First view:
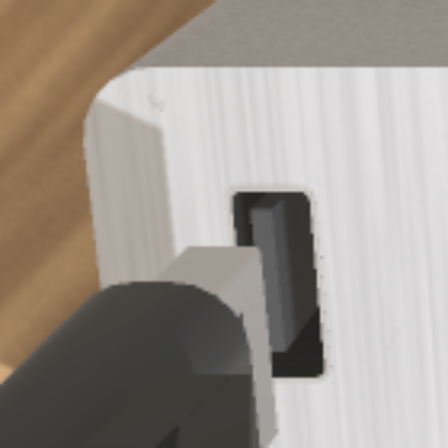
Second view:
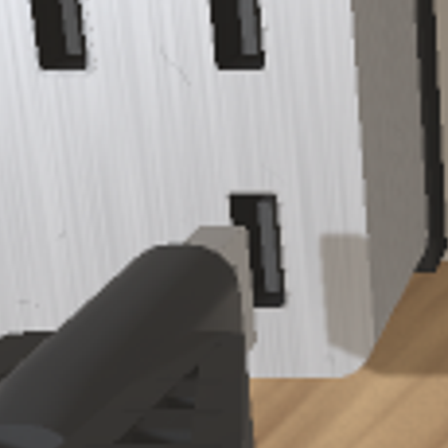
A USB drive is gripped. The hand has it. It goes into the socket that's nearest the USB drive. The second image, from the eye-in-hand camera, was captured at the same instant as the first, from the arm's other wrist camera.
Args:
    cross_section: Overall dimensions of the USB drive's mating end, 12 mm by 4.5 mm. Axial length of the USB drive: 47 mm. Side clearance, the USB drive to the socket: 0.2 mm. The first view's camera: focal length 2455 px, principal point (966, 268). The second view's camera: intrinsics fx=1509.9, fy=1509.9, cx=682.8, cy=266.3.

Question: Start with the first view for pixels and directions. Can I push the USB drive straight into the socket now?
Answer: Yes. It's lined up and straight, so guide it straight in.
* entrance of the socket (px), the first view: (278, 285)
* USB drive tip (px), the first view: (232, 341)
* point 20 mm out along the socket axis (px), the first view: (183, 402)
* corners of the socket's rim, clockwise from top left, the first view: (230, 191), (309, 191), (325, 376), (249, 376)
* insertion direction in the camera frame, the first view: [0.00, -0.32, 0.95]
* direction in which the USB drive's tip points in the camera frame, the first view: [0.00, -0.32, 0.95]
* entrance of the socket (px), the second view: (257, 250)
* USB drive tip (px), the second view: (229, 284)
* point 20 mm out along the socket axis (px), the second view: (198, 318)
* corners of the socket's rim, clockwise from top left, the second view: (228, 191), (276, 191), (287, 306), (239, 306)
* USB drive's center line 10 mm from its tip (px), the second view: (197, 321)
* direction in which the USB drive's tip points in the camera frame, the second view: [0.00, -0.32, 0.95]
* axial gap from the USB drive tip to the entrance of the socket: 10.4 mm
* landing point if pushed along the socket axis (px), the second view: (257, 250)
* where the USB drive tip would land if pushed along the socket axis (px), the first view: (278, 284)
